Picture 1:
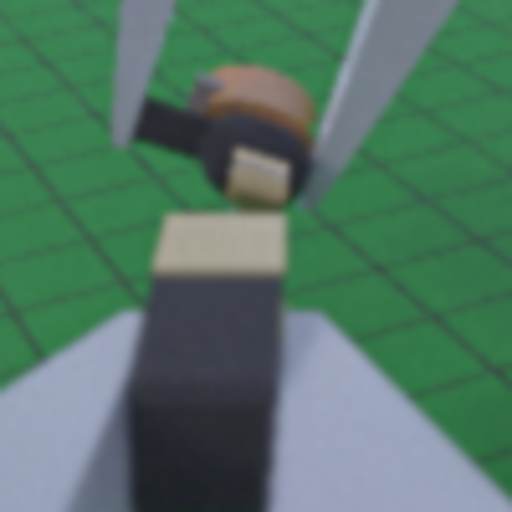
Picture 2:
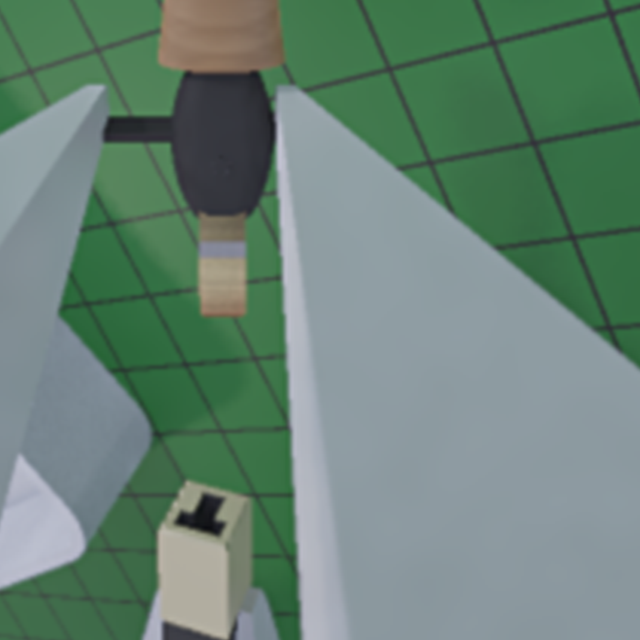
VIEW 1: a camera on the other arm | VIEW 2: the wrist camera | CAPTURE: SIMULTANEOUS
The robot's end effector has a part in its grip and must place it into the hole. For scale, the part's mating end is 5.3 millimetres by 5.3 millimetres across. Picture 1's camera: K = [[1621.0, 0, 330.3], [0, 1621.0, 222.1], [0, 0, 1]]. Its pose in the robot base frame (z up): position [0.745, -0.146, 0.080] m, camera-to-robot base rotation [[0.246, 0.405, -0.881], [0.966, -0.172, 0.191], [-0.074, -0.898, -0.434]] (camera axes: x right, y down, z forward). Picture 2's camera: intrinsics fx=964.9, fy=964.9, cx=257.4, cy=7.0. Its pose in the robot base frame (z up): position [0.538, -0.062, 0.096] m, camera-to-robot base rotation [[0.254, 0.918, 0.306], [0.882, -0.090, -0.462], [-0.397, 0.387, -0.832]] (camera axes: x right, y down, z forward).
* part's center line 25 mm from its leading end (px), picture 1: (255, 153)

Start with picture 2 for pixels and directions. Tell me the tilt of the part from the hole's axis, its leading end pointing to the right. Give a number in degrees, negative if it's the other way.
0
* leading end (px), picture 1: (250, 218)
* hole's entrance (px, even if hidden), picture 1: (227, 267)

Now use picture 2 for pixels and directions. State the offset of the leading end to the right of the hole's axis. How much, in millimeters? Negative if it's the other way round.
3

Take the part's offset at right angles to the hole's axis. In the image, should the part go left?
Yes
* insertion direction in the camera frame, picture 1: [0.02, 0.29, -0.96]
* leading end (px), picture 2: (223, 306)

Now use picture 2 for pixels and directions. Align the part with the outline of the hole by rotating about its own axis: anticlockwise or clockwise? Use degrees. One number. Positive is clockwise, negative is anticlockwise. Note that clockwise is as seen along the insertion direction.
19

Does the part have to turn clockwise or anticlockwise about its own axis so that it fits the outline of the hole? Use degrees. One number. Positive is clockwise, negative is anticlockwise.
19
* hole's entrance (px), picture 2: (205, 512)
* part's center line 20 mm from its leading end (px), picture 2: (222, 155)
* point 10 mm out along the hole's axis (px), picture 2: (204, 445)
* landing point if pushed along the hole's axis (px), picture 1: (241, 317)
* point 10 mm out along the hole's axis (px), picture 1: (232, 230)

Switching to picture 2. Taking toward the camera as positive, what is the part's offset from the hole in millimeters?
-3 mm
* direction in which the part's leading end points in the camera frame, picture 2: [0.00, 0.96, 0.26]
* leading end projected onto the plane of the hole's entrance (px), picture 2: (225, 491)
